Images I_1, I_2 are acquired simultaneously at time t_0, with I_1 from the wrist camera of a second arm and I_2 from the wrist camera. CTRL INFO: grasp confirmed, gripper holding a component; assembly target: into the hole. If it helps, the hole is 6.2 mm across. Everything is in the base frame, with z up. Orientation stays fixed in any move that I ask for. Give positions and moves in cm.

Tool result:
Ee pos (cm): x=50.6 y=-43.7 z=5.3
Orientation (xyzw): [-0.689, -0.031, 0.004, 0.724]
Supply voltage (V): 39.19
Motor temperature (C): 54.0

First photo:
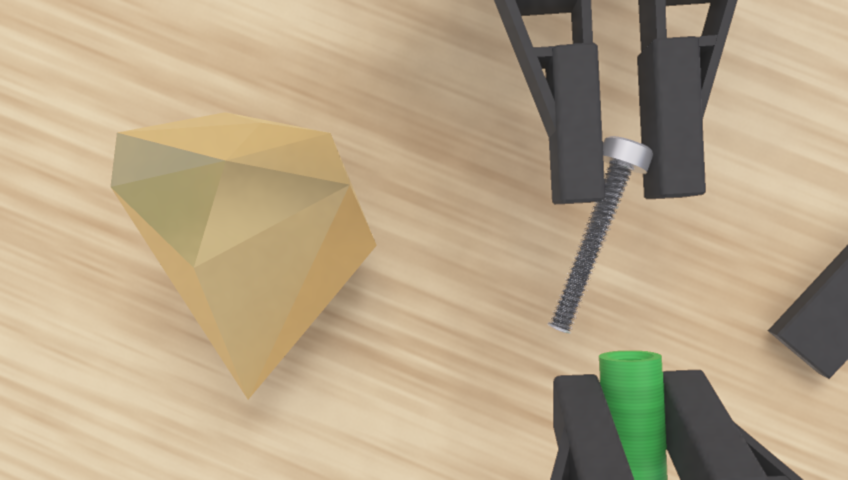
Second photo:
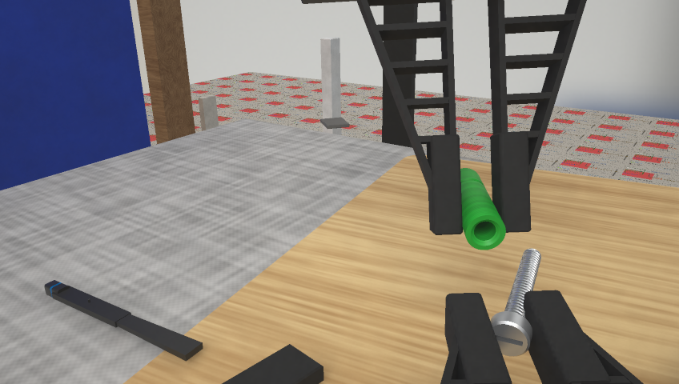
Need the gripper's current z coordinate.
5.3
